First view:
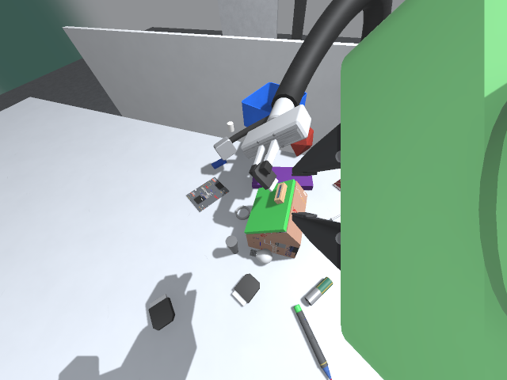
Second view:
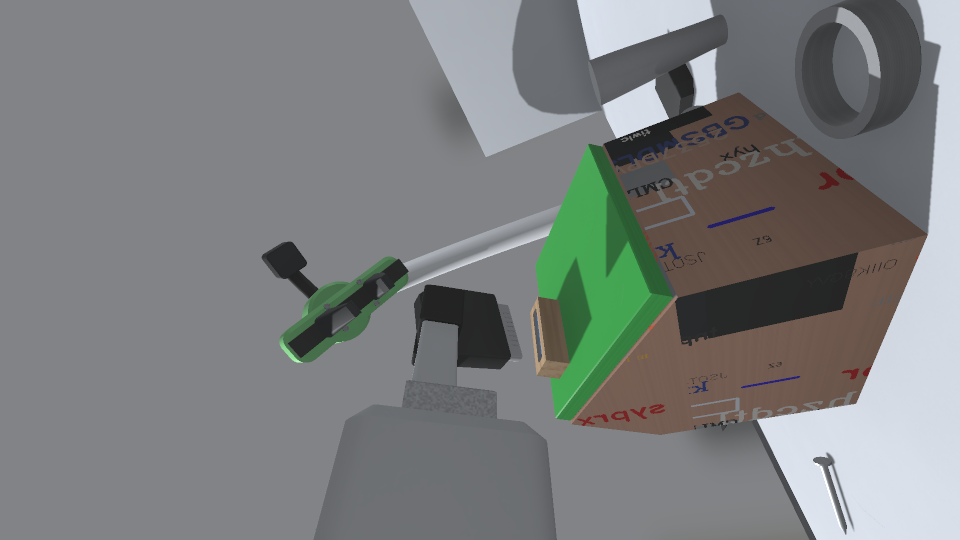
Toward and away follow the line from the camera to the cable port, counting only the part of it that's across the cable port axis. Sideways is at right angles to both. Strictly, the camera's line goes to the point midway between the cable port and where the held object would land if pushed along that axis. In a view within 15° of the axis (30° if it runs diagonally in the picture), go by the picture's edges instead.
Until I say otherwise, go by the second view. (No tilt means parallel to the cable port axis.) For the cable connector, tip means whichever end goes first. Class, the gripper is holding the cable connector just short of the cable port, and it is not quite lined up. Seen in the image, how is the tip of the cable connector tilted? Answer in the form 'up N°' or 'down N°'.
up 2°

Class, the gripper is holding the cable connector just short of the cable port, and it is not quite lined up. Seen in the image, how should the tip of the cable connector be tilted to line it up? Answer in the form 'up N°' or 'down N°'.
down 2°

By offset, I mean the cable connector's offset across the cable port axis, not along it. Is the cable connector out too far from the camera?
No

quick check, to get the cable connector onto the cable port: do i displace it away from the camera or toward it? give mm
away from the camera, 2.3 mm

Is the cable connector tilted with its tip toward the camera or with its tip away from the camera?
It's tilted 18° with its tip away from the camera.

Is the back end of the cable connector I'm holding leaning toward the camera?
Yes.

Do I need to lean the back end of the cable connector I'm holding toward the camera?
No.
